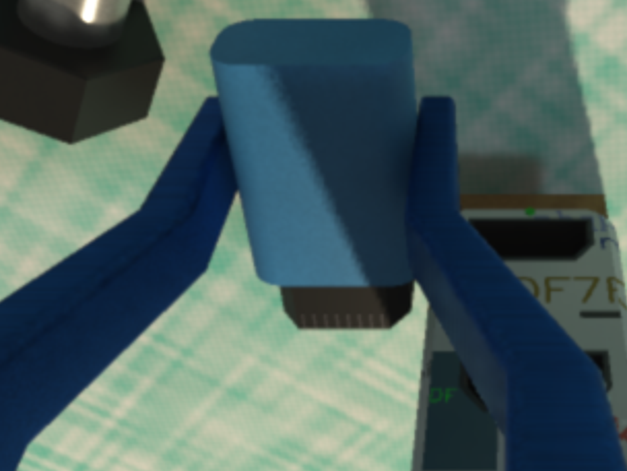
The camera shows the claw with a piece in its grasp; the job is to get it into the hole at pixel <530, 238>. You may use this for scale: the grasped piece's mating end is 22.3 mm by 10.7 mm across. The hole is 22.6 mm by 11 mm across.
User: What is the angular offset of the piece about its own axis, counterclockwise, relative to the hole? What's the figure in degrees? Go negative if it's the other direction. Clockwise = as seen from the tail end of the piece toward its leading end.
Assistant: 0
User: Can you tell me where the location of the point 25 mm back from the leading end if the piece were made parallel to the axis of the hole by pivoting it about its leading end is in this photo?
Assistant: (333, 194)
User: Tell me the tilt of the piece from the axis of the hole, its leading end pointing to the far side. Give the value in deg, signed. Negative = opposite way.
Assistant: 1
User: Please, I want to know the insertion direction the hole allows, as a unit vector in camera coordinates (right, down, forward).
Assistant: [0.00, 0.83, 0.56]
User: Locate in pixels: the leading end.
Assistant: (348, 308)
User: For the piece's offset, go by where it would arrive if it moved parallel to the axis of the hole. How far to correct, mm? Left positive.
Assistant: -34 mm
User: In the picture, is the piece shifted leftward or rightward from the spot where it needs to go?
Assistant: It's shifted leftward.
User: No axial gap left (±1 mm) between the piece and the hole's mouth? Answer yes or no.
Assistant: Yes
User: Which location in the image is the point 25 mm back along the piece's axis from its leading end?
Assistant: (333, 195)
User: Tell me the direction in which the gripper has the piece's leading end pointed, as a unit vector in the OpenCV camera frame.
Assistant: [0.00, 0.82, 0.57]
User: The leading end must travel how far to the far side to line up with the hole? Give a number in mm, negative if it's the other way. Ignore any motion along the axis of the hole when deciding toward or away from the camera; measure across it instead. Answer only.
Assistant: 16
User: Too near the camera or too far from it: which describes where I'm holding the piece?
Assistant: Too near the camera.
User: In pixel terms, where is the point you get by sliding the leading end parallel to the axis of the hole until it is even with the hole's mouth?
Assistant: (349, 309)
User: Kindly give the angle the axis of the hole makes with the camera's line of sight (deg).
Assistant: 50
